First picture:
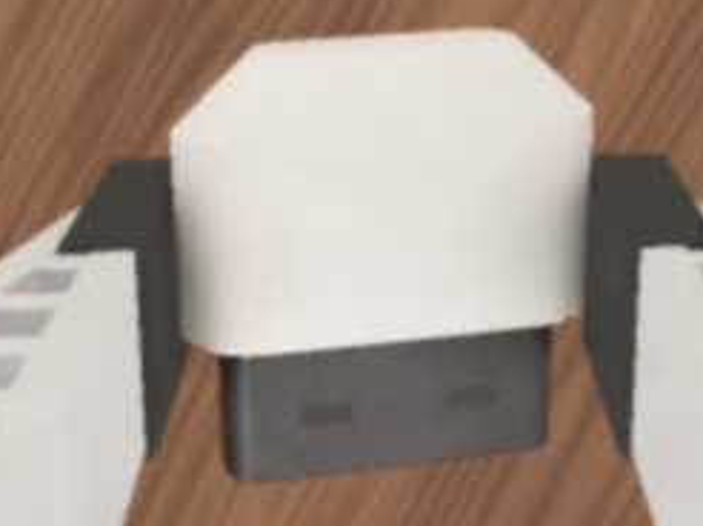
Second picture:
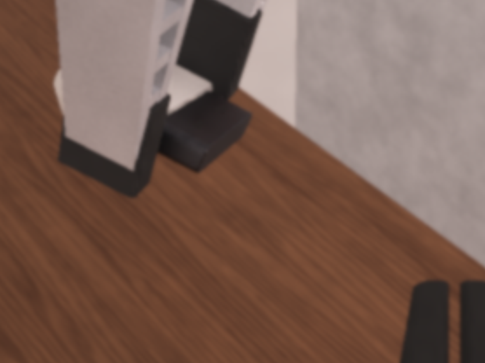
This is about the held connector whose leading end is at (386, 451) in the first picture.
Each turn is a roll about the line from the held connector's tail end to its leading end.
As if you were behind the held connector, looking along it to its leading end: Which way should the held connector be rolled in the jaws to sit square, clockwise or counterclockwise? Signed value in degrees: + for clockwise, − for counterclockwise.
17

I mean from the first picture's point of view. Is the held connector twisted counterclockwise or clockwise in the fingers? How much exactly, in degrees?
counterclockwise, 17 degrees

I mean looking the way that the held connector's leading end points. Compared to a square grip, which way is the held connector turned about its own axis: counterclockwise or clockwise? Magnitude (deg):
counterclockwise, 17 degrees

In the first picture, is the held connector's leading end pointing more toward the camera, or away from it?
away

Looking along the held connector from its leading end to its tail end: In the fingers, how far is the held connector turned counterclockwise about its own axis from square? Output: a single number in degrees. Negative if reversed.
-17
